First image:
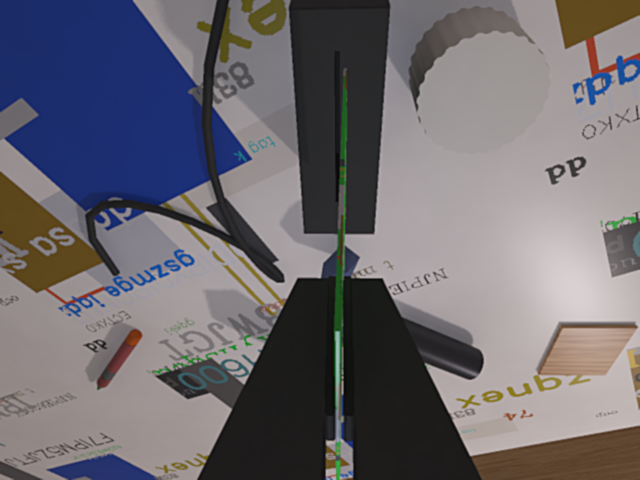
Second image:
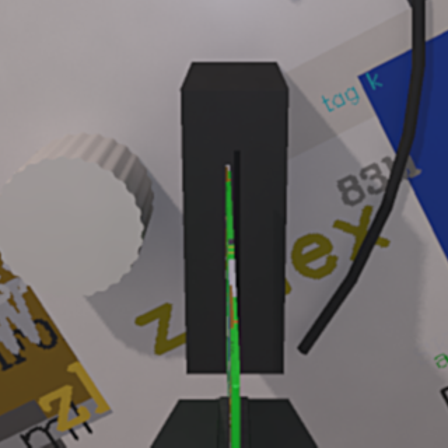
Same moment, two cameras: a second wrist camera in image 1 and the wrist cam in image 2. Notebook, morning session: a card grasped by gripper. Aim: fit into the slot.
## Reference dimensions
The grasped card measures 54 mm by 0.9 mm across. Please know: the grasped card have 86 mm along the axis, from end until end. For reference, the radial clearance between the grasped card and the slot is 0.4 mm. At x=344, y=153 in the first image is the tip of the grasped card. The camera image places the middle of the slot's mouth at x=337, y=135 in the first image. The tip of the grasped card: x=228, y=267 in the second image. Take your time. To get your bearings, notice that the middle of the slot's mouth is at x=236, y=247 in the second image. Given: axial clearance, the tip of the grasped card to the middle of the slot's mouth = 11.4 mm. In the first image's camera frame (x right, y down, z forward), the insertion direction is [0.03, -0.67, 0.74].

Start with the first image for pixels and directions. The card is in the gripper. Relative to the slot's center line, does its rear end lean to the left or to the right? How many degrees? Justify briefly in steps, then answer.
Tip at x=344, y=153
50 mm back along its center line: x=341, y=271
If it were straight, that would be at x=345, y=269
The difference has a component of 4.2 px to the left
At about 4.35 px/mm, that's 4.2 / 4.35 = 1.0 mm
Its rear end leans asin(1.0 / 50) = 1° that way, so its tip points to the right
Answer: left, 1 deg
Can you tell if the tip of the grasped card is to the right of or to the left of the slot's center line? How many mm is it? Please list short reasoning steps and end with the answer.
Tip at x=344, y=153, slot at x=337, y=135
Gap along the axis ≈ 11.4 mm
Pushed straight in, it lands at x=344, y=135
Its miss has a component of 7.0 px to the right
Scale that way ≈ 3.04 px/mm
Offset = 7.0 / 3.04 = 2.3 mm
Answer: right, 2.3 mm
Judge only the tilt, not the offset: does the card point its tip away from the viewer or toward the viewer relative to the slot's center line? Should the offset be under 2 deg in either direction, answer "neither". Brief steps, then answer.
If it were straight, the card would be seen about 31° from end-on
It's seen about 32° from end-on
Its rear end leans 32 - 31 = 1° away from the viewer, so its tip points toward the viewer
Answer: neither
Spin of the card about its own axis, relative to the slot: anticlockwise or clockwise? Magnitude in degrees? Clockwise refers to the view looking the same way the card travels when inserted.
0 deg
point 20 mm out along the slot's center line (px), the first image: x=337, y=169
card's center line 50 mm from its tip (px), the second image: x=231, y=394
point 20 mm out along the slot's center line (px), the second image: x=237, y=283
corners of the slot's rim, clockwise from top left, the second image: x=233, y=153, x=240, y=153, x=239, y=336, x=234, y=336
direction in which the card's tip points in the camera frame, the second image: [-0.03, -0.21, 0.98]
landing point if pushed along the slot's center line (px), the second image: x=228, y=248
